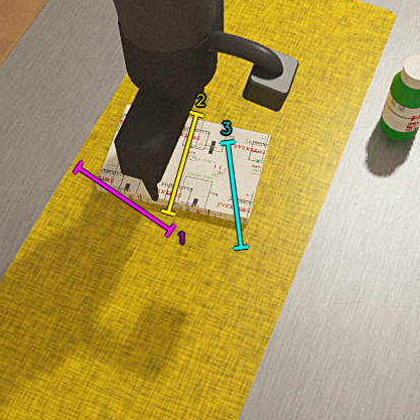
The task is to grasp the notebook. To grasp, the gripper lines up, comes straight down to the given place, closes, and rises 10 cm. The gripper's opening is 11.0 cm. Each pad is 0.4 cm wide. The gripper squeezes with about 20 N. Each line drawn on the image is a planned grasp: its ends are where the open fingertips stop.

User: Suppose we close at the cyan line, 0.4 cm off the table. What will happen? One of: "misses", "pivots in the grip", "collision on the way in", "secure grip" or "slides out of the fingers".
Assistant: collision on the way in
